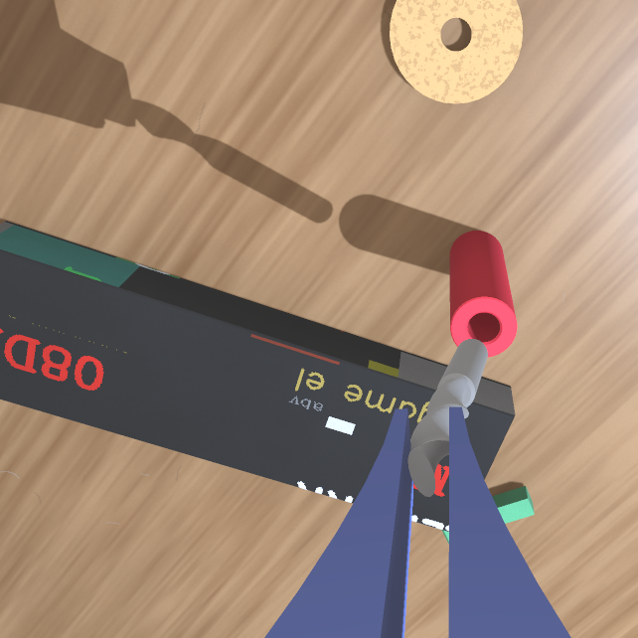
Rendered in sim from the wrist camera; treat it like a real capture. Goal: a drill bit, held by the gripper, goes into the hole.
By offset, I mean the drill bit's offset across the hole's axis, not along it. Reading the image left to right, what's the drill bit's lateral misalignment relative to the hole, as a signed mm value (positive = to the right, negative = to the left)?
-4 mm
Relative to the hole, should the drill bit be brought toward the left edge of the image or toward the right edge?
It should be brought toward the right edge.
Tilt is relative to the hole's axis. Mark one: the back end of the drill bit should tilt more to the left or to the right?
right
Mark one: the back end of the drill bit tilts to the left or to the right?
left
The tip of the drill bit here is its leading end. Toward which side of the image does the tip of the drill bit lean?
Right
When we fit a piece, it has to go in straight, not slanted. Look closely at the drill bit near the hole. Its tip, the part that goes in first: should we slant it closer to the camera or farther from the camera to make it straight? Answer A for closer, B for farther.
A
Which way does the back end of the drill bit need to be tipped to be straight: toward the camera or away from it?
The back end needs to be tipped away from the camera.
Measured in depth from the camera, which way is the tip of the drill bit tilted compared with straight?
Away from the camera
